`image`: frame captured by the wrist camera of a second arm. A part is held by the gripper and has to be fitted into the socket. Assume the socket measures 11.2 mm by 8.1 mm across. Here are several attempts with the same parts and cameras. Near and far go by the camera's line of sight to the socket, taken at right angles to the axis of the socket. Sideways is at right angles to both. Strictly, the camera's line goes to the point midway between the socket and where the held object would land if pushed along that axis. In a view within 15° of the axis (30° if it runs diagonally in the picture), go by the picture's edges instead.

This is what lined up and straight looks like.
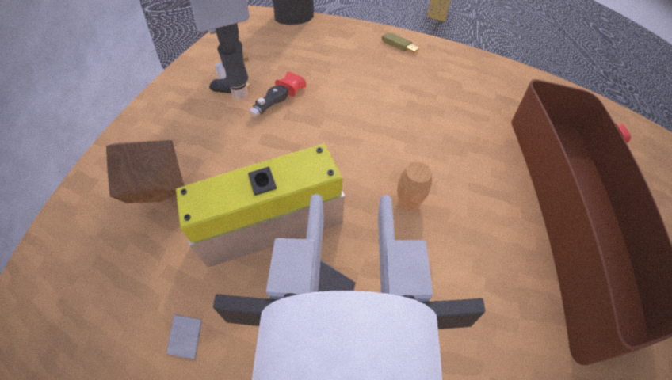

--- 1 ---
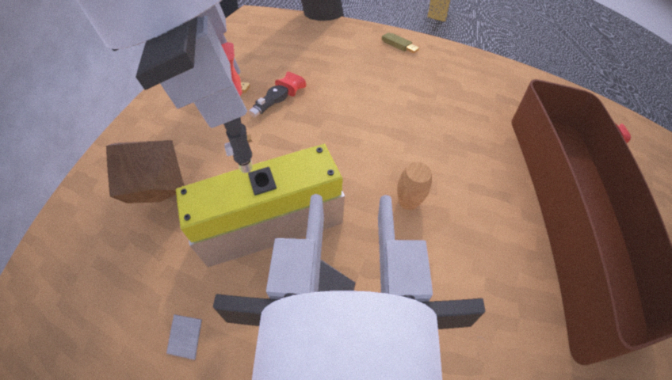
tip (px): x=246, y=167

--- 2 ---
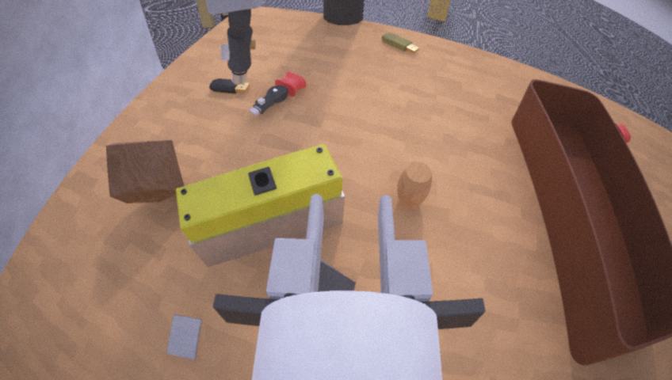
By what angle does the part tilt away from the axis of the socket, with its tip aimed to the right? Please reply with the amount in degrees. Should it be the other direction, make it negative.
-9.0
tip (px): x=239, y=77

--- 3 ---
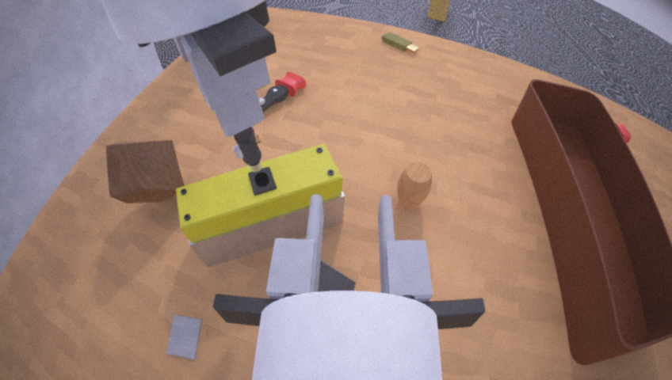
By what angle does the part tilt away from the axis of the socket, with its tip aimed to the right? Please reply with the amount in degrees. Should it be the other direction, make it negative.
+3.5
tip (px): x=255, y=165

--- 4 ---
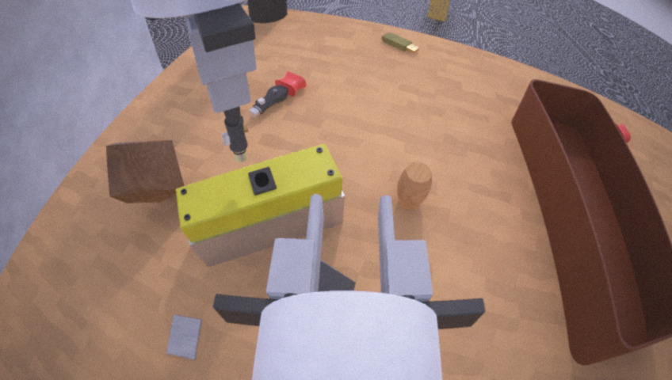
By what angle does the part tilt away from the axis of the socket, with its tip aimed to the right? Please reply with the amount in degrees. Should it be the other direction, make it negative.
-4.4
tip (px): x=240, y=157

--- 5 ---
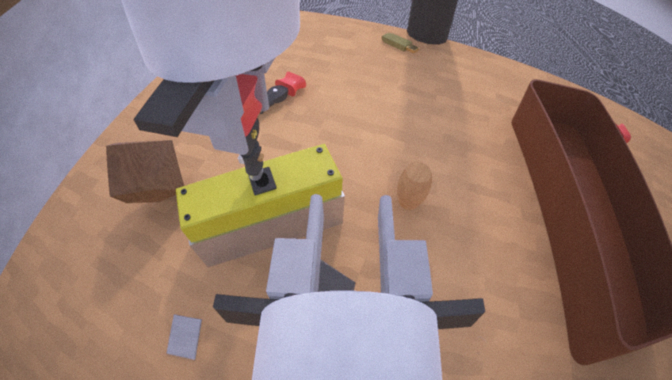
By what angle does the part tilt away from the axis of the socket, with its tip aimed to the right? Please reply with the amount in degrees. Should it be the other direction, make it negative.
-0.3
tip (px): x=256, y=173

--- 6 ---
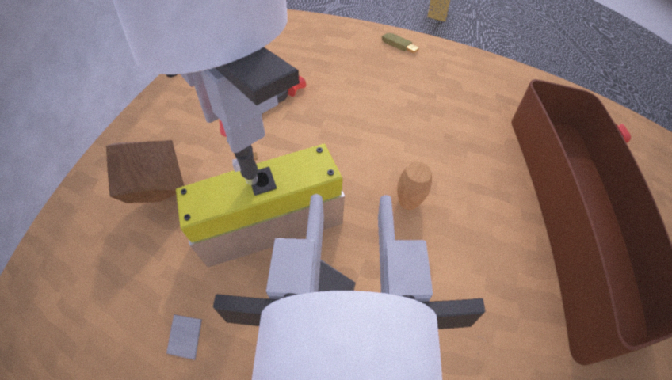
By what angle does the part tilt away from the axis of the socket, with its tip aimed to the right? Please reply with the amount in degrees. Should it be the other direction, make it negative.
0.0
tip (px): x=251, y=178

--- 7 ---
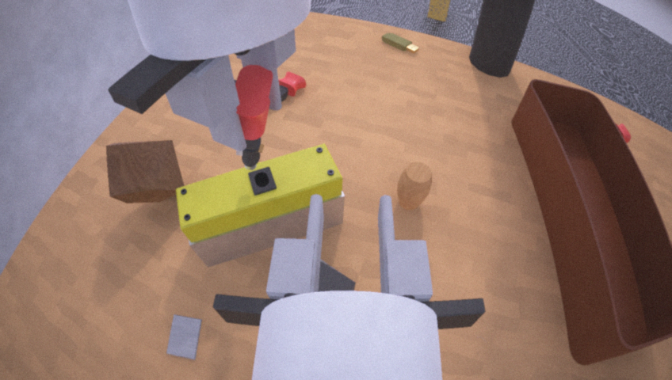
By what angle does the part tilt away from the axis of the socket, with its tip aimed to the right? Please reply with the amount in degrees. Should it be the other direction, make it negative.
-7.5
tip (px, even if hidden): x=250, y=162
